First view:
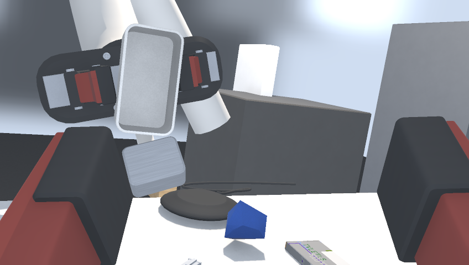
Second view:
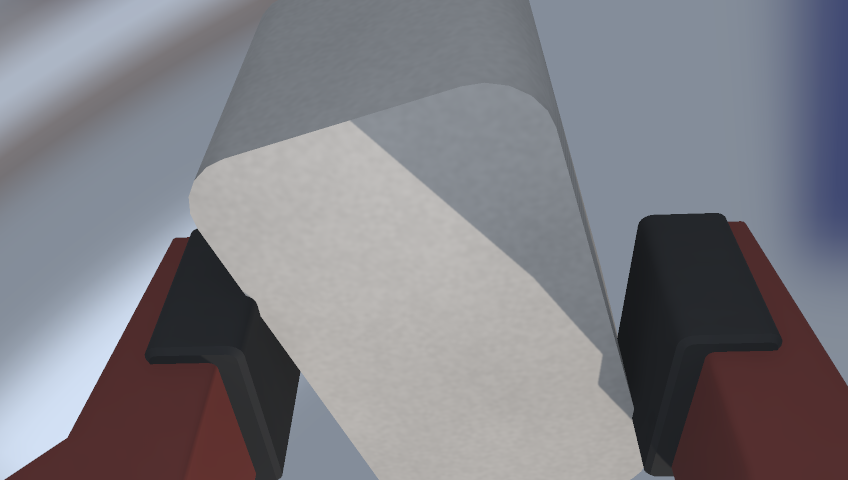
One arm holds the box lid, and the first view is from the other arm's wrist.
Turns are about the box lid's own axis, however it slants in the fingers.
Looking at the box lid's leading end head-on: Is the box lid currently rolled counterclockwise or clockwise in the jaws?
Clockwise
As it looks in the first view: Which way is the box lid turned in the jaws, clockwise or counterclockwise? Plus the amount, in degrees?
Clockwise, 17 degrees
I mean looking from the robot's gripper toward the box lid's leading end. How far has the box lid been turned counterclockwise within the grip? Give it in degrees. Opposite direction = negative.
17
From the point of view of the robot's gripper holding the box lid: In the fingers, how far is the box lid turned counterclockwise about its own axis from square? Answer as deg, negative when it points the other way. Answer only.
17
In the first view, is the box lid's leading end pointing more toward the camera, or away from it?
Toward
